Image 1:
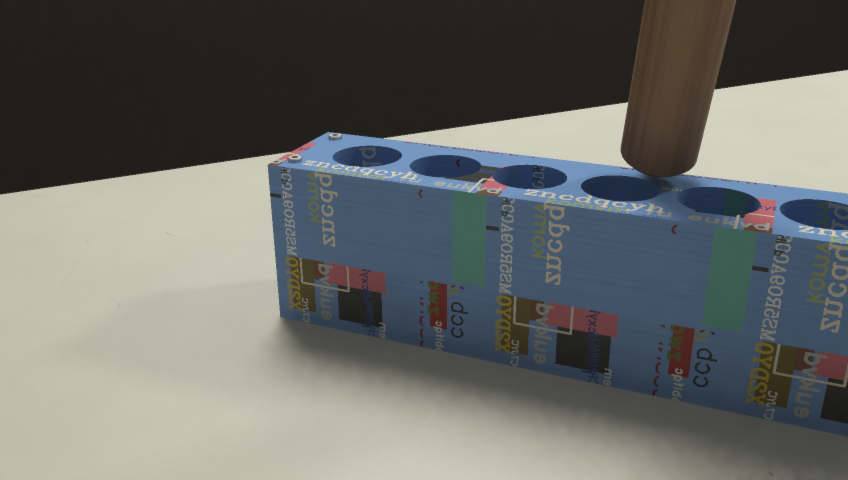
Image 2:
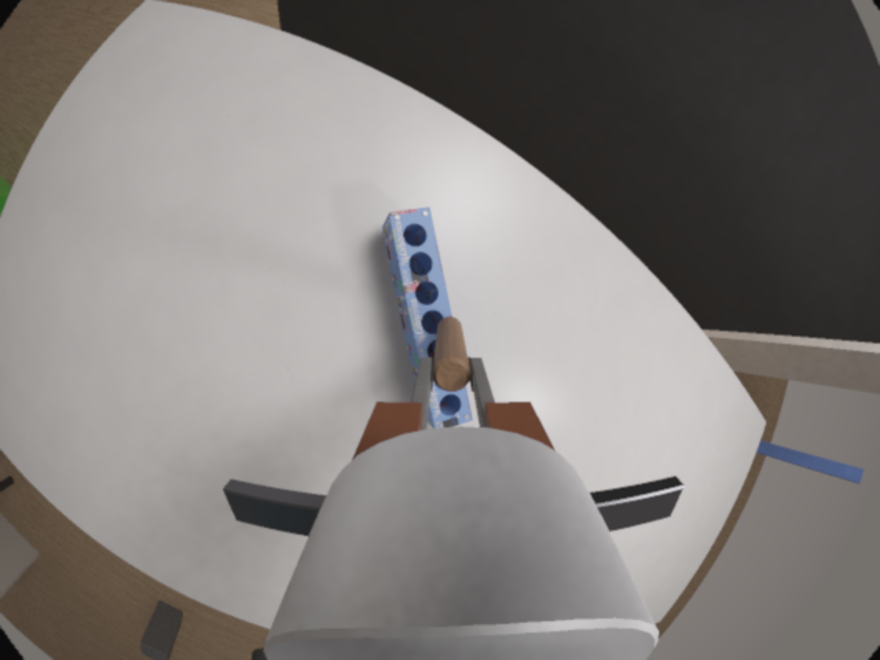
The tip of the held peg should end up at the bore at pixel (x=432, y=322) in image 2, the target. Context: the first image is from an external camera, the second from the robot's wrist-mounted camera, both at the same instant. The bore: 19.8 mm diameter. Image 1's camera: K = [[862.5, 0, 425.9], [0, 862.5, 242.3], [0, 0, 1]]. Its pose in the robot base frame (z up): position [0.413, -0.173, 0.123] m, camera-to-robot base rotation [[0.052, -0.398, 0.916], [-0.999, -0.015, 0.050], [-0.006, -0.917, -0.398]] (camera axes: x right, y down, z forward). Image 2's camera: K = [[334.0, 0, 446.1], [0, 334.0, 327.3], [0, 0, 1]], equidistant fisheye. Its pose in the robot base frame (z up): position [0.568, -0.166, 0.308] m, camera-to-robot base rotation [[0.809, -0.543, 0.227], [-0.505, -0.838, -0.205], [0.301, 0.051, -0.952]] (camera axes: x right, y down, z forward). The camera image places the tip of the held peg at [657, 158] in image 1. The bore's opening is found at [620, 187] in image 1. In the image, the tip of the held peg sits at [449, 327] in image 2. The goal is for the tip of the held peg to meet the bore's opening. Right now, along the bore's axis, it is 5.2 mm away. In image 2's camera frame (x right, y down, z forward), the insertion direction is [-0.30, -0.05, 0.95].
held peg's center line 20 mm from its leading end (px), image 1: [670, 94]
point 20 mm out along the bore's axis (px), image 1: [626, 111]
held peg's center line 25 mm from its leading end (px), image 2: [450, 335]
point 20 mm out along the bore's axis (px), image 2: [439, 323]
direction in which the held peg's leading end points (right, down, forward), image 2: [0.00, -0.24, 0.97]
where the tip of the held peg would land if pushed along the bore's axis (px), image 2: [447, 327]
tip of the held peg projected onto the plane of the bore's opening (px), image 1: [655, 177]
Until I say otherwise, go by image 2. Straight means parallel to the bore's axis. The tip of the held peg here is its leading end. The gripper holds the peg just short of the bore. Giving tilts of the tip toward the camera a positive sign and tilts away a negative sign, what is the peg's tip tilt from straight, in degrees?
-16°
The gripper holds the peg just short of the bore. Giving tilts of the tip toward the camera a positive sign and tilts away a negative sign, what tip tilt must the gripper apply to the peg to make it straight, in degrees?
+16°
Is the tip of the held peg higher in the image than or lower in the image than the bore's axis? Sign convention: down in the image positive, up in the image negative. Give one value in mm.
2.4
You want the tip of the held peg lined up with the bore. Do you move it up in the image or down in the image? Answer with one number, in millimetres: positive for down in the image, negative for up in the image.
-2.4
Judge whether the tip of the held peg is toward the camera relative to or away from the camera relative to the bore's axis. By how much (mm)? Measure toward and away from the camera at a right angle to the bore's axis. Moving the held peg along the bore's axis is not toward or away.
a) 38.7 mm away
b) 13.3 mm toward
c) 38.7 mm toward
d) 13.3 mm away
d
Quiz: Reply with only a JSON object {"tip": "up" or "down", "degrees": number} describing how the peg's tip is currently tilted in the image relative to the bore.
{"tip": "up", "degrees": 13}
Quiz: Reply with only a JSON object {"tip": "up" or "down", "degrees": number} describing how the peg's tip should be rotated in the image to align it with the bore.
{"tip": "down", "degrees": 13}
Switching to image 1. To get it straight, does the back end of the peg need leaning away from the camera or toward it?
Away from the camera
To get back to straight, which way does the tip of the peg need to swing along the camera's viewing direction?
Toward the camera
